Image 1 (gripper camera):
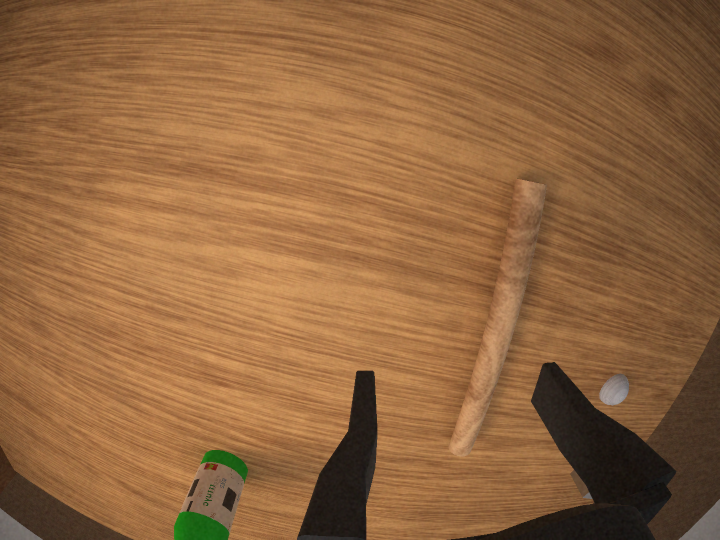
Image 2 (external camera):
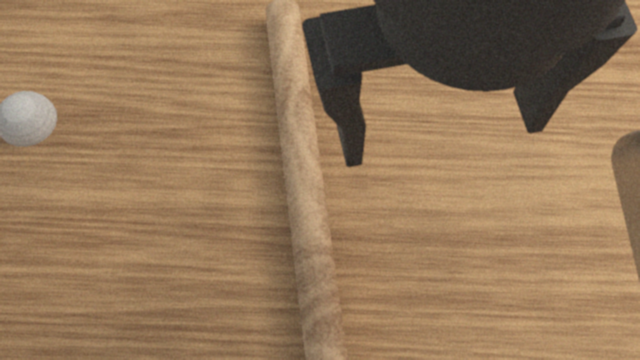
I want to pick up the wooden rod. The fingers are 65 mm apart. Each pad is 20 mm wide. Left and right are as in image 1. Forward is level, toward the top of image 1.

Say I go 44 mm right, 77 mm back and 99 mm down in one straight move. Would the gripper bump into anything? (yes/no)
yes
